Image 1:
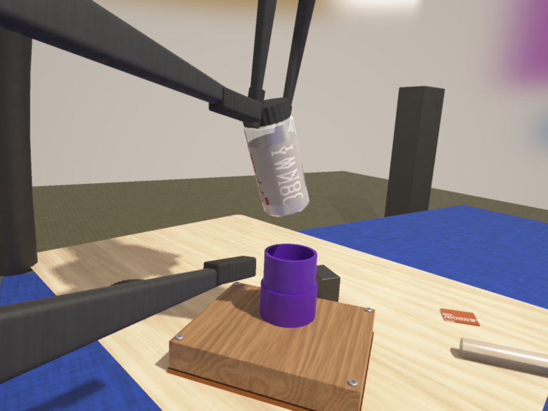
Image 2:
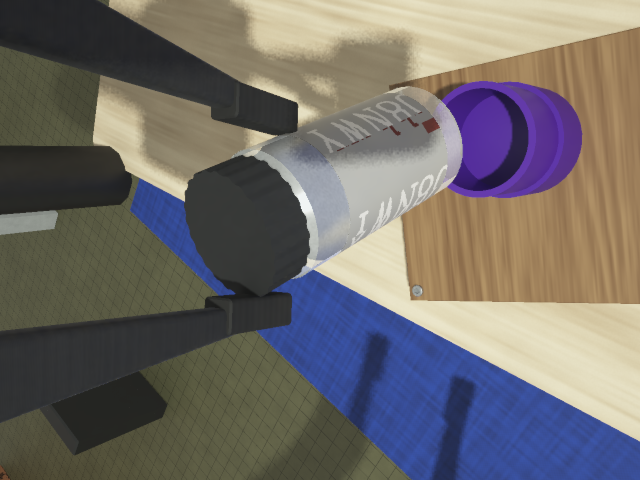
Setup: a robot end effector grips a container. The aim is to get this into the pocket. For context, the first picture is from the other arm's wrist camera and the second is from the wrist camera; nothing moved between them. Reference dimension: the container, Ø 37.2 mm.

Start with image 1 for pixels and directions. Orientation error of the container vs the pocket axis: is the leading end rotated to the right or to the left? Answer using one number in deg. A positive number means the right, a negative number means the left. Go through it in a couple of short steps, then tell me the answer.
Leading end at (286, 206)
50 mm back along its center line: (273, 147)
If it were straight, that would be at (290, 144)
The difference has a component of 16.1 px to the left
At about 1.3 px/mm, that's 16.1 / 1.3 = 12.4 mm
Its rear end leans asin(12.4 / 50) = 14° that way, so its leading end points to the right
So: +14
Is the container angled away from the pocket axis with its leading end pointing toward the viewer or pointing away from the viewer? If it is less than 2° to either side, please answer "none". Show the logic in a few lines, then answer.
If it were straight, the container would be seen about 77° from end-on
It's seen about 65° from end-on
Its rear end leans 77 - 65 = 12° toward the viewer, so its leading end points away from the viewer
So: Away
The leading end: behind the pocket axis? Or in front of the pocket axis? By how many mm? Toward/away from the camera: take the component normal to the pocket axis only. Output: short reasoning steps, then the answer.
Image 1: leading end at (286, 206), pocket at (290, 252)
Image 2: leading end at (417, 140), pocket at (477, 140)
Let g be the gap along the axis, d the offset away from image 1's camera, and s the offset to the right in image 1
s ≈ -5.3 mm
In image 1 it looks 36.1 mm out along the axis: 0.94 g + 0.34 d = 36.1
In image 2 it looks 0.5 mm across the axis (down is positive): -0.9 d - 0.43 s = 0.5
Solving: g = 37.7 mm, d = 2.0 mm
So: Behind, 2.0 mm
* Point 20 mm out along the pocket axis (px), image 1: (292, 228)
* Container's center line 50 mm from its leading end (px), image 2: (316, 191)
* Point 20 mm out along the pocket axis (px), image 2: (455, 139)
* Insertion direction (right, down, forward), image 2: [0.60, -0.12, 0.79]
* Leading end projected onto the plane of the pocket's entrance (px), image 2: (463, 141)
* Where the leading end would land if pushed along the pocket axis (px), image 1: (284, 250)
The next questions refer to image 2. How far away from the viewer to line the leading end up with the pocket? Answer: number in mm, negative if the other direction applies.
-5.6
